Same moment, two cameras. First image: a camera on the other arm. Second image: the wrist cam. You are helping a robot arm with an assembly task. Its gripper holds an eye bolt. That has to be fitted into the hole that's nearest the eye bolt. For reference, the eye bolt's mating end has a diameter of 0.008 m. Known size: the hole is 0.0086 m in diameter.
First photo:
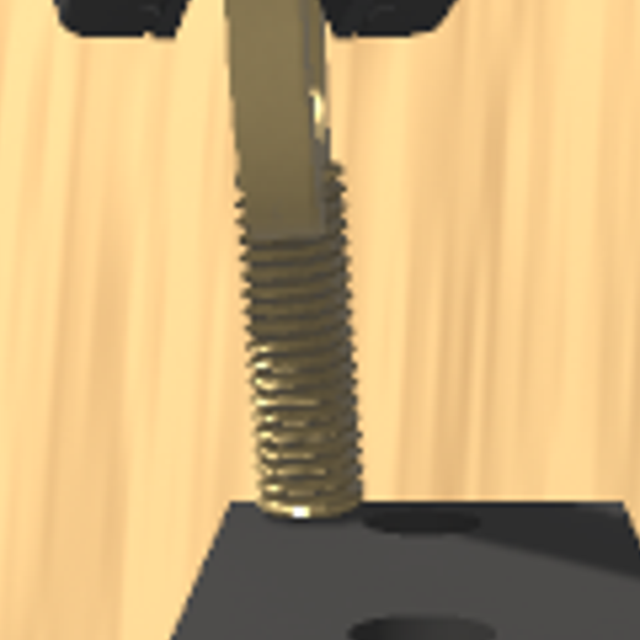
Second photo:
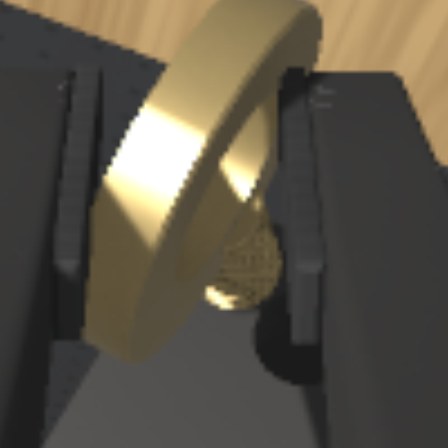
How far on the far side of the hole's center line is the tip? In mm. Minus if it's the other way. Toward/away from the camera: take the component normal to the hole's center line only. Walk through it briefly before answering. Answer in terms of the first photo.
The first photo: tip at (311, 502), hole at (423, 522)
The second photo: tip at (235, 266), hole at (304, 337)
Let g be the gap along the axis, d the offset away from the first photo's camera, and s the offset to the right in the first photo
s ≈ -8.0 mm
In the first photo it looks 1.5 mm out along the axis: 0.98 g + 0.21 d + 0.01 s = 1.5
In the second photo it looks 4.4 mm out along the axis: 0.24 g + 0.95 d - 0.2 s = 4.4
Solving: g = 1.0 mm, d = 2.7 mm
Final answer: 2.7

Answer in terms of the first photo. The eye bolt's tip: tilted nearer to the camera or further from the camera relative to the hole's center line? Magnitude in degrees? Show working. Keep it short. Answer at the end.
If it were straight, the eye bolt would be seen about 79° from end-on
It's seen about 72° from end-on
Its tail end leans 79 - 72 = 7° nearer to the camera, so its tip points further from the camera
Final answer: further, 7°

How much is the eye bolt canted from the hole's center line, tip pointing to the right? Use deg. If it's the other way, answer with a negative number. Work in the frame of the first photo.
3
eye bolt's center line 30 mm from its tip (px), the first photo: (283, 87)
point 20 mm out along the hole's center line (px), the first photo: (423, 241)
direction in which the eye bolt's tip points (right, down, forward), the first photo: [0.05, 0.95, 0.30]
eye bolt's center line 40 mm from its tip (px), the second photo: (189, 150)
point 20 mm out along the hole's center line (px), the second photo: (320, 276)
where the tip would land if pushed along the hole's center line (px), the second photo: (235, 269)
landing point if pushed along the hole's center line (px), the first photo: (311, 515)

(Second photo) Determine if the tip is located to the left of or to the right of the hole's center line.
left

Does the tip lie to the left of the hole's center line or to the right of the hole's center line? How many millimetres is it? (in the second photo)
left, 5.8 mm
